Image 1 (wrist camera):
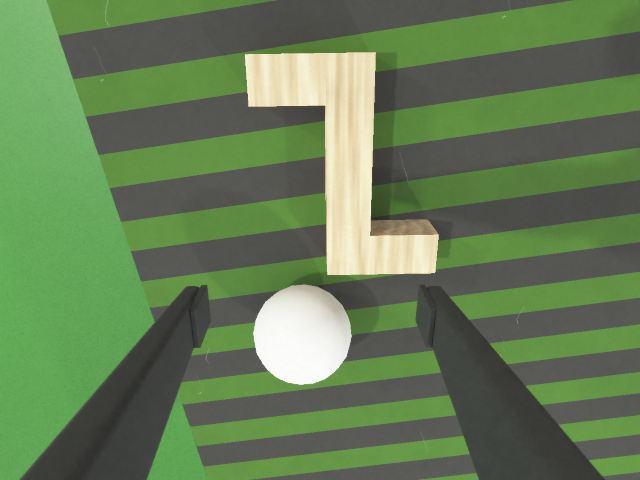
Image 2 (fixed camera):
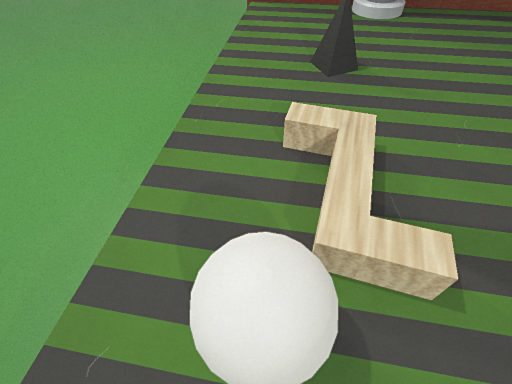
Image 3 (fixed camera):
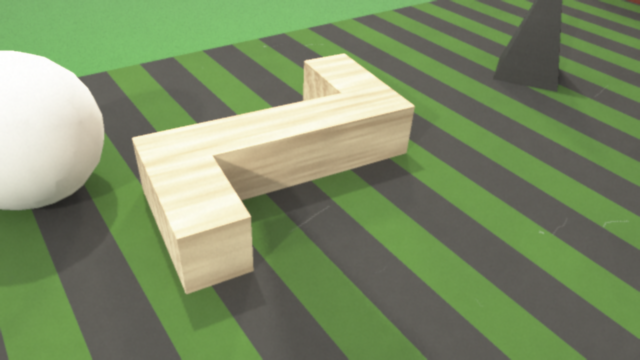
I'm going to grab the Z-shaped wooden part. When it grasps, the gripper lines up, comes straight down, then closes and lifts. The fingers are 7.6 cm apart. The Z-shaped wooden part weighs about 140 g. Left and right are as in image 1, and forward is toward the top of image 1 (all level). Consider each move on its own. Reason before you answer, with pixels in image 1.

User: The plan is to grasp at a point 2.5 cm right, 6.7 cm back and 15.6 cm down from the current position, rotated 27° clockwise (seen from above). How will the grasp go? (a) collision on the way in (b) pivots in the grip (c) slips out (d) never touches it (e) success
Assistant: Open fingertips: [302, 253] and [391, 294]
Their height above the table: 1.9 cm
Way in: clear.
The fingers overlap it by 1.3 cm from their tips.
They meet a corner or a slope.
That's too steep for friction to hold.
Answer: c

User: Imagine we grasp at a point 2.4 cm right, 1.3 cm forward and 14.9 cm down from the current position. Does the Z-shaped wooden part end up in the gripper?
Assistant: Open fingertips: [292, 171] and [406, 172]
Their height above the table: 2.6 cm
Way in: clear.
The fingers overlap it by 0.5 cm from their tips.
Width at the pads: 2.9 cm
Once gripped, the pads press on it head-on.
Weight: about 140 g
Center of mass: [347, 168], 0.1 cm horizontally from the middle of where it's gripped
The pads can hold that.
Answer: Yes.

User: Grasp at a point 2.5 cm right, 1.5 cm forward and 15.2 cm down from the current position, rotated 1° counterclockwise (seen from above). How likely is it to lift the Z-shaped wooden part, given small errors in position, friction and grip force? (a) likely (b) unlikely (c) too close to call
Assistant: Open fingertips: [294, 168] and [407, 166]
Their height above the table: 2.3 cm
Way in: clear.
The fingers overlap it by 0.9 cm from their tips.
Width at the pads: 2.9 cm
Once gripped, the pads press on it head-on.
Weight: about 140 g
Center of mass: [347, 168], 0.2 cm horizontally from the middle of where it's gripped
The pads can hold that.
Answer: a
